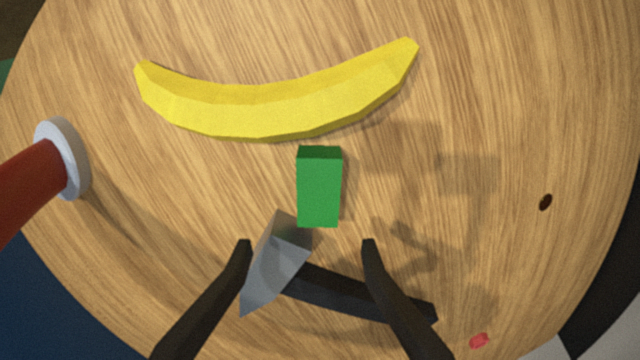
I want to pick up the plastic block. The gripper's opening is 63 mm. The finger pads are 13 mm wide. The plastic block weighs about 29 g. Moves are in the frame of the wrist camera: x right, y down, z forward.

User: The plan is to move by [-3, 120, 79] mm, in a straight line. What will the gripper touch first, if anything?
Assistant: Nothing

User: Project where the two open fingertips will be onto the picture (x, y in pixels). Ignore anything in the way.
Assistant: [277, 337] and [340, 338]
